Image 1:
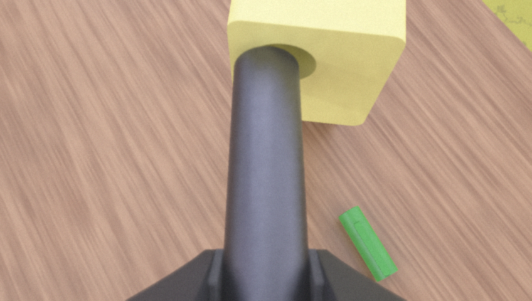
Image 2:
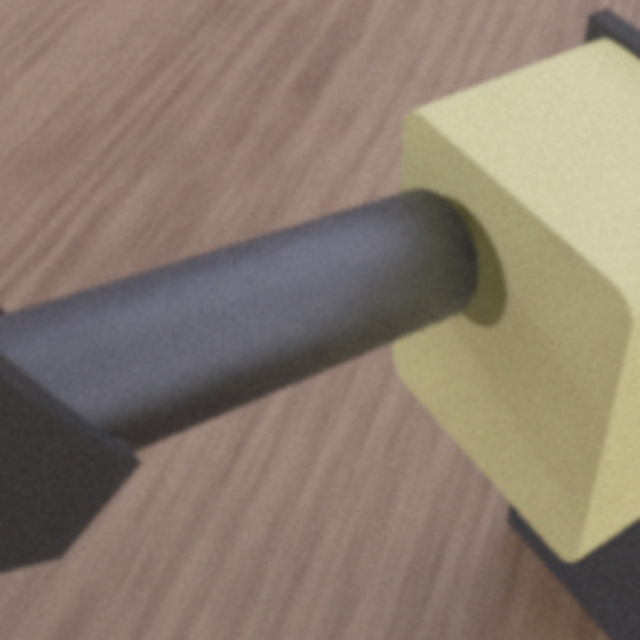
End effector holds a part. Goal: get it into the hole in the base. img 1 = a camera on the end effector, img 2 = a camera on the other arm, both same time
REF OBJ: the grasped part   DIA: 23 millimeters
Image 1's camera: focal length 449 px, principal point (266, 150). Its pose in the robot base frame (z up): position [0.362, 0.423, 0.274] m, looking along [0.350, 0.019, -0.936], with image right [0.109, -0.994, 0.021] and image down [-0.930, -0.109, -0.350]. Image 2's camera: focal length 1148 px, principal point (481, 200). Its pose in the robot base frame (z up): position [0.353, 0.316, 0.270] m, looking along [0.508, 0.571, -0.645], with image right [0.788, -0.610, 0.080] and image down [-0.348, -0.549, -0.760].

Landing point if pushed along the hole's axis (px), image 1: (267, 63)
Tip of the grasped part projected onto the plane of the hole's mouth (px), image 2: (443, 247)
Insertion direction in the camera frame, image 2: [0.79, -0.35, 0.51]

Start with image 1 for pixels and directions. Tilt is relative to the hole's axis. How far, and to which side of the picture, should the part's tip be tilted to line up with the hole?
5.5° to the right

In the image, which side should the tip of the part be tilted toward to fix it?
Right

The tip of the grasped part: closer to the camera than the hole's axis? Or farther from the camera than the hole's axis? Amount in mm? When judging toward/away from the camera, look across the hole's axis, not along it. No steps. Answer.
Farther, 0.9 mm
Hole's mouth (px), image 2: (462, 261)
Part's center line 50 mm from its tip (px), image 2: (175, 346)
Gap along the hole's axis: 2.8 mm
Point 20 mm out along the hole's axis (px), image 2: (362, 308)

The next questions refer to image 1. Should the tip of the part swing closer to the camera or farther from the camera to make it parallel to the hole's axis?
Closer
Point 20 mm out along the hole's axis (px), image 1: (276, 115)
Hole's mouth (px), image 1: (282, 63)
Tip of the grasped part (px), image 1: (266, 70)
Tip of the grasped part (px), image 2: (430, 253)
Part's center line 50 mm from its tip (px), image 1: (266, 198)
